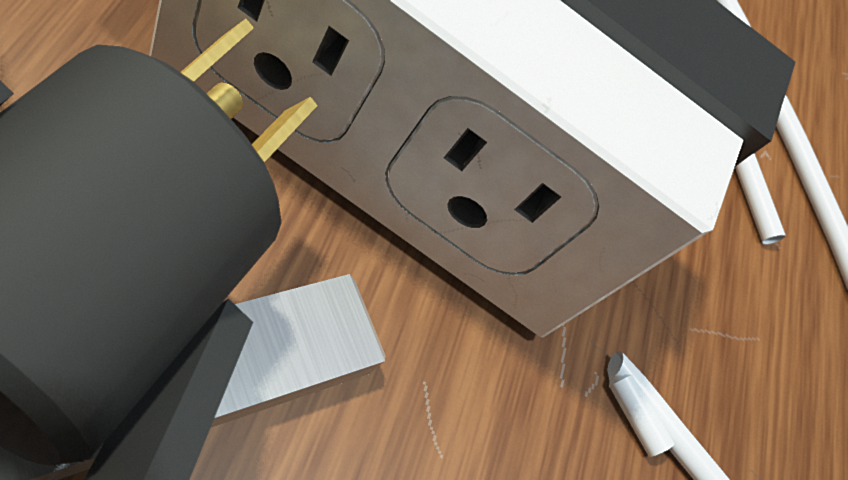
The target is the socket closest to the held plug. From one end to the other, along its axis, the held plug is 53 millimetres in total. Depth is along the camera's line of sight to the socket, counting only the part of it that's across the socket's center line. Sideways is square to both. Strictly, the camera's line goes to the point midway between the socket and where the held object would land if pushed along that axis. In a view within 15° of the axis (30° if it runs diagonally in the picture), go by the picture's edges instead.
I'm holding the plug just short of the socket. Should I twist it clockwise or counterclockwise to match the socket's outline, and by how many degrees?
Counterclockwise, 22 degrees.
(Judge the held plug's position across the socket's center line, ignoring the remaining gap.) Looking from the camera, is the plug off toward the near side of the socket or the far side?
Far side
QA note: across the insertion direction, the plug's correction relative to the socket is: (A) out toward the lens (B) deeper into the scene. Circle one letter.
A
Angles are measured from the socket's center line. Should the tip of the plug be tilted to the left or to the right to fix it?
The tip should be tilted to the left.
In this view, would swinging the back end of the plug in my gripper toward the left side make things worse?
Yes
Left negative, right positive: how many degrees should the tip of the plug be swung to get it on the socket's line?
-2°
